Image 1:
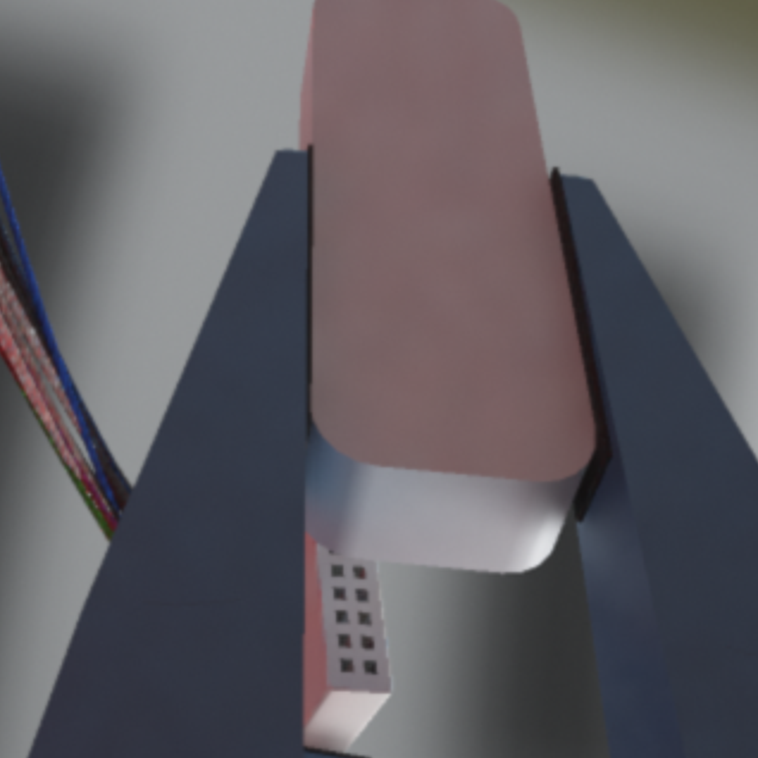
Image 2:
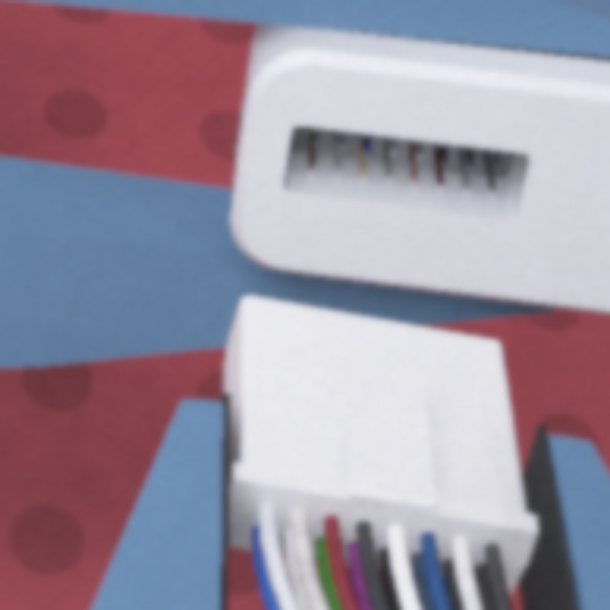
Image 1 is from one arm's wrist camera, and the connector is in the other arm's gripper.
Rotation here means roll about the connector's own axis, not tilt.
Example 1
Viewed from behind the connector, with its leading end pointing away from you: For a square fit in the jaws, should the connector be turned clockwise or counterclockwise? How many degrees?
Counterclockwise, 6 deg
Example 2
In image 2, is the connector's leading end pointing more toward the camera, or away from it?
Away
